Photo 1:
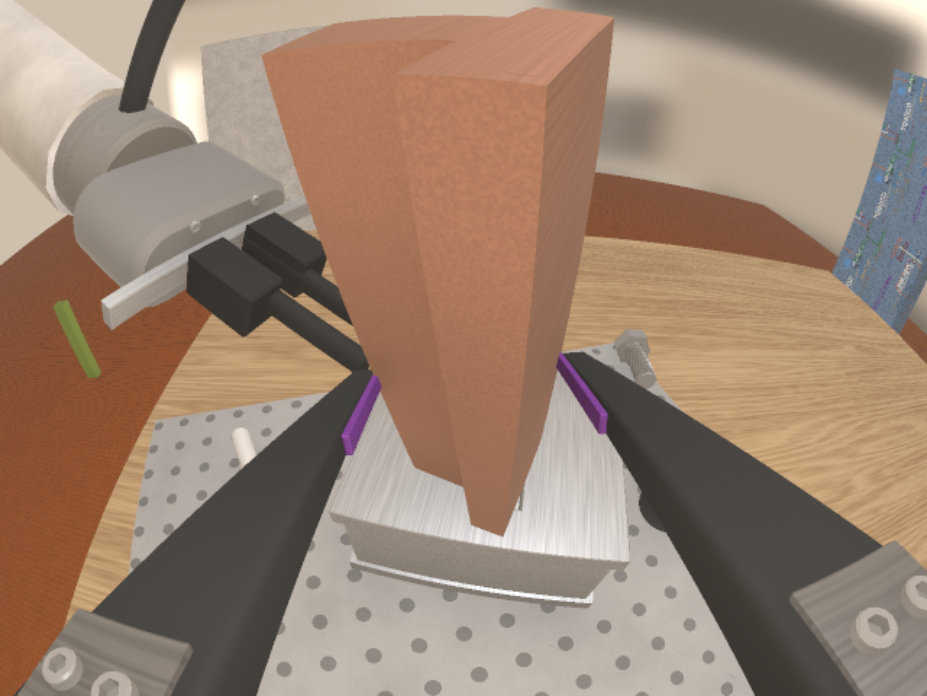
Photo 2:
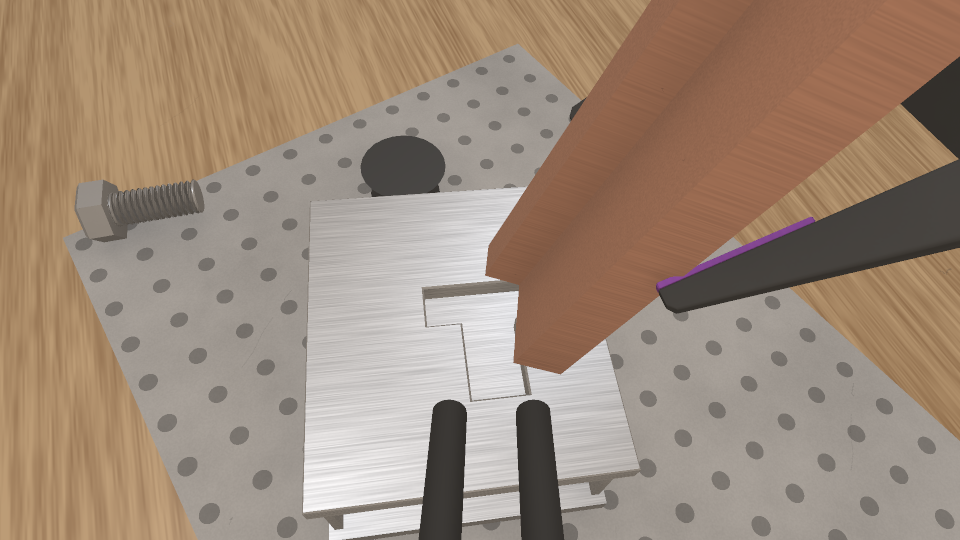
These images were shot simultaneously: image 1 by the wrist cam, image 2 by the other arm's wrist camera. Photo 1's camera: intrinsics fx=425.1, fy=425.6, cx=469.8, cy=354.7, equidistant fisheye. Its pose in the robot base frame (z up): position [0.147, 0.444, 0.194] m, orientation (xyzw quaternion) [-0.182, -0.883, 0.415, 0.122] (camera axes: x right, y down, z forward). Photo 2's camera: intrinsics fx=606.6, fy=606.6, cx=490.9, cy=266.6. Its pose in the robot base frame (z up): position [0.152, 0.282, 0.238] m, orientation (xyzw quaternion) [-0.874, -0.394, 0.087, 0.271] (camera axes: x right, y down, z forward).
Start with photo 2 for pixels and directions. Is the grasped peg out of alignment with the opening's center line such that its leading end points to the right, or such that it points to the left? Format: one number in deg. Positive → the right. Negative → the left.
-17
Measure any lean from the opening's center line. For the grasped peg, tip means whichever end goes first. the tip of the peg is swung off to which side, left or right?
left
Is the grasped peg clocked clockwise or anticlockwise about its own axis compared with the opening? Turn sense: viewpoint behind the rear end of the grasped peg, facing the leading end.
clockwise
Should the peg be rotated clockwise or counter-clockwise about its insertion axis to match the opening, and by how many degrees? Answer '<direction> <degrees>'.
counter-clockwise 13
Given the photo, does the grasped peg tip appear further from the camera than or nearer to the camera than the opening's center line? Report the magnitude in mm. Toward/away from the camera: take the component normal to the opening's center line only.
further, 5.7 mm
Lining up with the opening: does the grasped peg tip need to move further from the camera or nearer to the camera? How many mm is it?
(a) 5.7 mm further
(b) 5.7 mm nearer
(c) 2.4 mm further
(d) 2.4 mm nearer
b
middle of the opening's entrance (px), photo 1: [474, 457]
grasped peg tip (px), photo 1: [472, 468]
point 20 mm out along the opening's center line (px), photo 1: [478, 425]
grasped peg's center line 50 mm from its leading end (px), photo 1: [464, 401]
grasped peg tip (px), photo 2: [540, 312]
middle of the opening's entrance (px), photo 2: [491, 336]
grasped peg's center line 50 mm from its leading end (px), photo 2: [620, 227]
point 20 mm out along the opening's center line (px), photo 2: [495, 307]
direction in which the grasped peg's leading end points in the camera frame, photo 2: [-0.35, 0.49, 0.80]
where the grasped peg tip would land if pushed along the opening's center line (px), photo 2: [535, 330]
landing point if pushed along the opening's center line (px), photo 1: [469, 488]
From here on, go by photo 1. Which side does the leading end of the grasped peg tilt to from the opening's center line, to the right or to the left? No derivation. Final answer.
right
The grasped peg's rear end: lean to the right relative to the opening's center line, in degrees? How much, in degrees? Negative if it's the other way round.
-5
